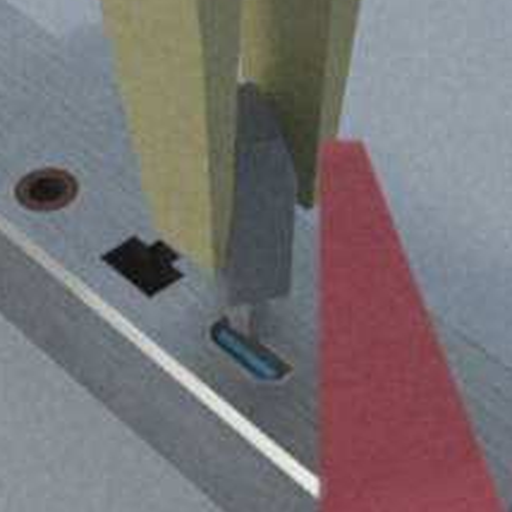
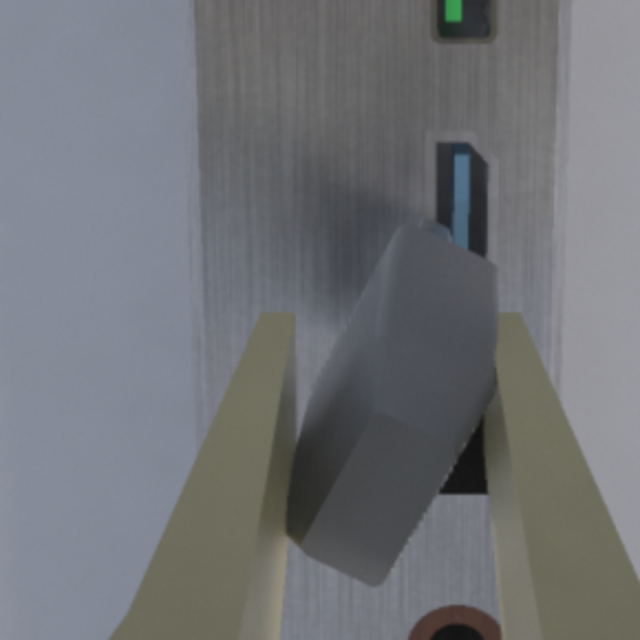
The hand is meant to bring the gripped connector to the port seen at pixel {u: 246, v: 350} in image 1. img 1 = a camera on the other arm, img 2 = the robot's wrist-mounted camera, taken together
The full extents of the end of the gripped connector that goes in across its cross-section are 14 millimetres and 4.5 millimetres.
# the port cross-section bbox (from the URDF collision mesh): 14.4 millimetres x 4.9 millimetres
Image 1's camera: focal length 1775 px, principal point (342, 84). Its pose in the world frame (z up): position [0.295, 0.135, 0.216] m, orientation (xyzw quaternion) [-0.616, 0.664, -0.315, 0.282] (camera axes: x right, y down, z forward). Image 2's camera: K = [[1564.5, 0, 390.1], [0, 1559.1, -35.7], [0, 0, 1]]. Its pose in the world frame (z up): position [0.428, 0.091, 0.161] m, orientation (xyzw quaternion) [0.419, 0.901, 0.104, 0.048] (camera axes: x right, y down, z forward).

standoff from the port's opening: 0.6 mm
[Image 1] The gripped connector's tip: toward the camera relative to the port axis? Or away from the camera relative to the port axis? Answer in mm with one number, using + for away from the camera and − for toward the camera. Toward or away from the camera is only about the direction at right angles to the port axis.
8.4
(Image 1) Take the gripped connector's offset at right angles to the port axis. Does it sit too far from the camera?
Yes.
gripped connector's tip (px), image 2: (411, 286)
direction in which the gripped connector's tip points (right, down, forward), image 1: [-0.06, 0.81, 0.59]
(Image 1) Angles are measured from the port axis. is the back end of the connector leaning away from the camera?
yes
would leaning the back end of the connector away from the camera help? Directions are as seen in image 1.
no
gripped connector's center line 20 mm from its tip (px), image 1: (241, 200)
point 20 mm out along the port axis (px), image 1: (243, 252)
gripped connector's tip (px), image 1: (237, 305)
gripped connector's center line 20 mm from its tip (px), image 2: (394, 393)
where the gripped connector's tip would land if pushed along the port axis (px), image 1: (237, 307)
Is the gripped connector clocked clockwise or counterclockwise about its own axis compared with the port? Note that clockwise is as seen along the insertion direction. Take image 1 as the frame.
clockwise
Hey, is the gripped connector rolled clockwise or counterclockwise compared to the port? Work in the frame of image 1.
clockwise
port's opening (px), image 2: (461, 213)
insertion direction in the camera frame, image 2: [0.00, -0.23, 0.97]
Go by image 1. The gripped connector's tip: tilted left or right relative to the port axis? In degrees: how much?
3 degrees left
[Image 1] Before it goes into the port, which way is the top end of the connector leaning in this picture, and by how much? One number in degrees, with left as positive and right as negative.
-3°
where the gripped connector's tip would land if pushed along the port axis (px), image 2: (411, 283)
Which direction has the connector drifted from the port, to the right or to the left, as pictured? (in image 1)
It has drifted to the left.
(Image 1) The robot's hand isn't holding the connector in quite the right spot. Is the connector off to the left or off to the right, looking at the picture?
It's off to the left.
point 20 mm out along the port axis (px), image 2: (472, 308)
